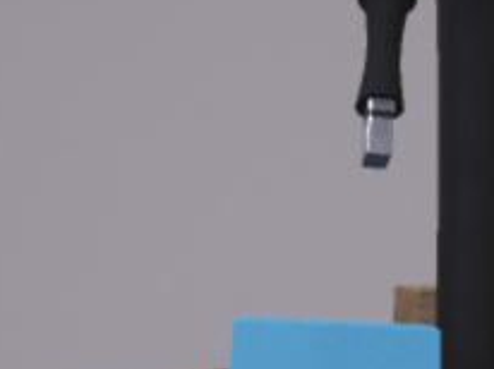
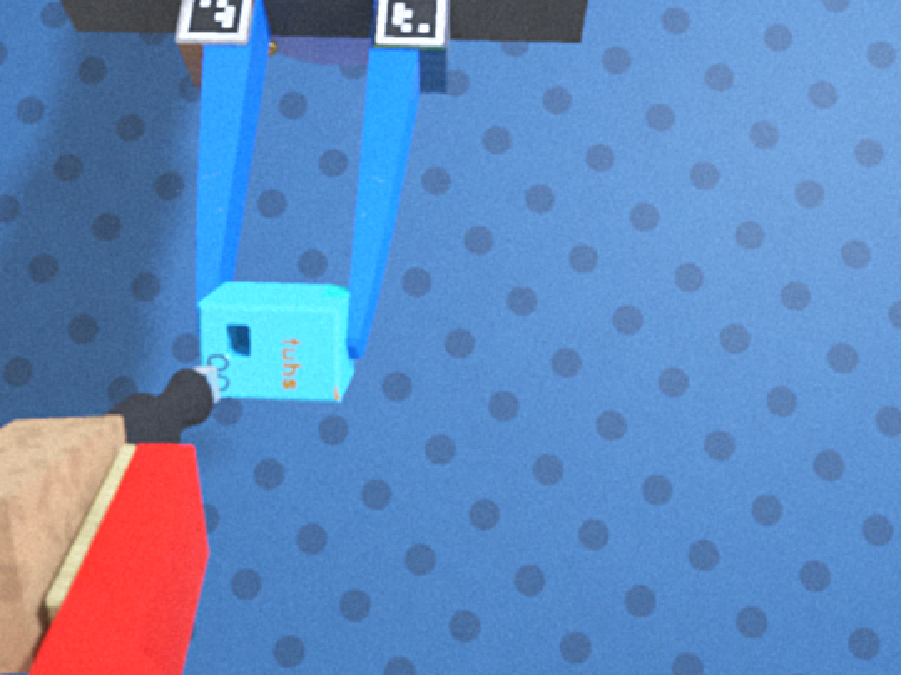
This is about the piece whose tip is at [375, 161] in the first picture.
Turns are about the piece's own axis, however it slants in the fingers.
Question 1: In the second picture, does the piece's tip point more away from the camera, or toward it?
away
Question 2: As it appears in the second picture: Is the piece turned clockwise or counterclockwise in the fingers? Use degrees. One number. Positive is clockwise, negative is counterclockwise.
-5
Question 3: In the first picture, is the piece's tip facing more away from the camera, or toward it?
toward
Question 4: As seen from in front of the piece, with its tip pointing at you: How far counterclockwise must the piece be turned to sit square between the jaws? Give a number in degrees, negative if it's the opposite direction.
5
